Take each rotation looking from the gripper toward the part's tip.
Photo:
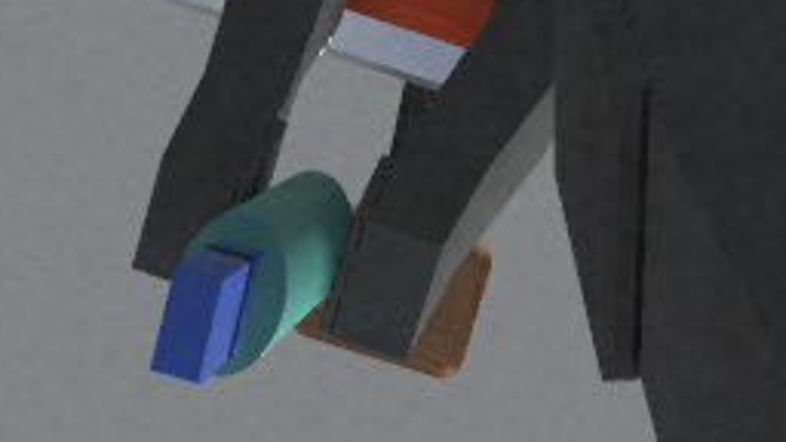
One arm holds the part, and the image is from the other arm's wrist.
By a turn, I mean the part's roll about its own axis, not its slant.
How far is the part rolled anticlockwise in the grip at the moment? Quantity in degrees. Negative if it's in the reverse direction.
-4
